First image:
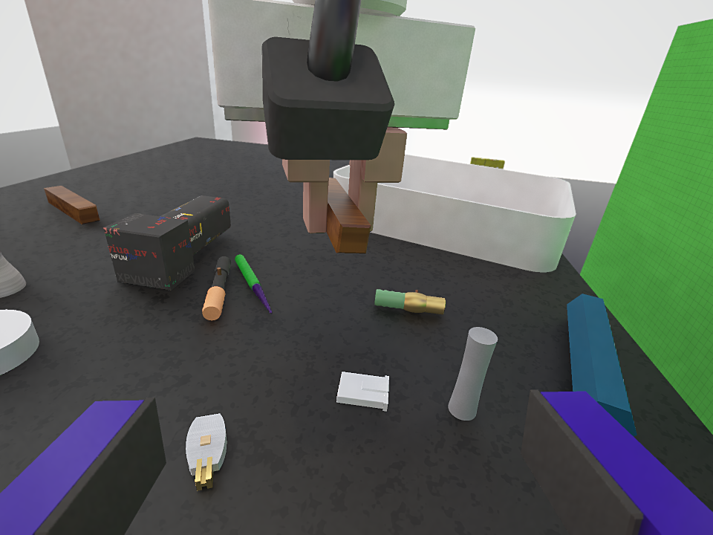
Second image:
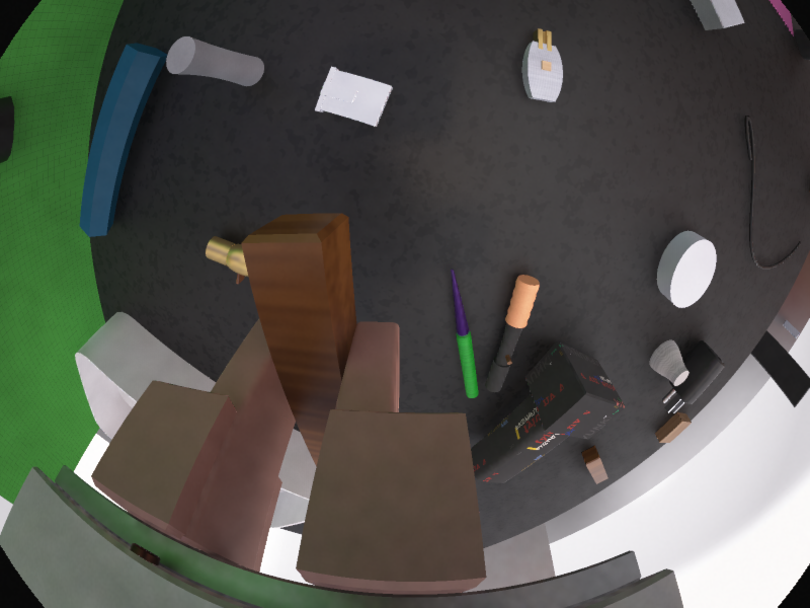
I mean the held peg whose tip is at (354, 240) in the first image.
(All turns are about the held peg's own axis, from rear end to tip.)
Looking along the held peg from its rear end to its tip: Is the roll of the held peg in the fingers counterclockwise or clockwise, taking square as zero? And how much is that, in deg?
Counterclockwise, 4°

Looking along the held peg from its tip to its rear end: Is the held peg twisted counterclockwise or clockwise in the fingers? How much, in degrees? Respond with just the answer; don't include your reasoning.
Clockwise, 4°

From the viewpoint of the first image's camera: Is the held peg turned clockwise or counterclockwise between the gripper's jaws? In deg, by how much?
Clockwise, 4°

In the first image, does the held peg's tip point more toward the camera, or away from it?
Toward
